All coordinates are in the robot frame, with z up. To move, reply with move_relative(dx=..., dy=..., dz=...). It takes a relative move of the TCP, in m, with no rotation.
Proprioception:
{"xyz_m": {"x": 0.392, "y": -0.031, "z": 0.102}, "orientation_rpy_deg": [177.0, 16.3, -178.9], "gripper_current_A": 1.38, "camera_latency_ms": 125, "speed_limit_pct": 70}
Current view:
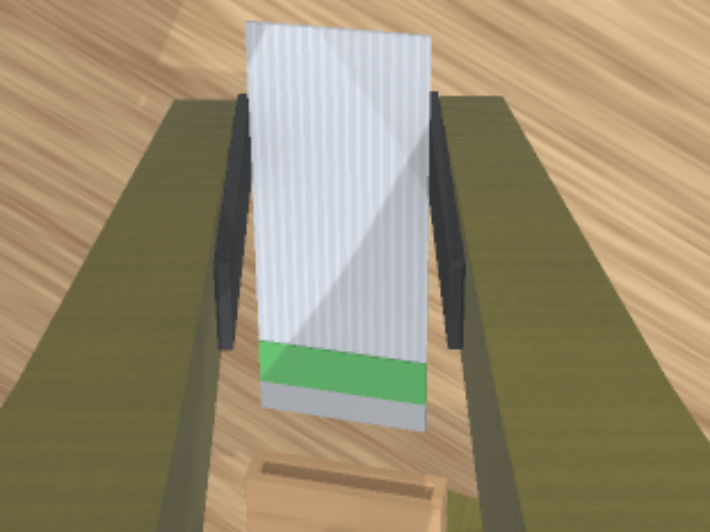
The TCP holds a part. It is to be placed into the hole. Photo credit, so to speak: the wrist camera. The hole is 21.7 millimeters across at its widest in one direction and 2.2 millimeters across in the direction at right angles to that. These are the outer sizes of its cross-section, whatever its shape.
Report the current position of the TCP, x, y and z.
{"x": 0.392, "y": -0.031, "z": 0.102}
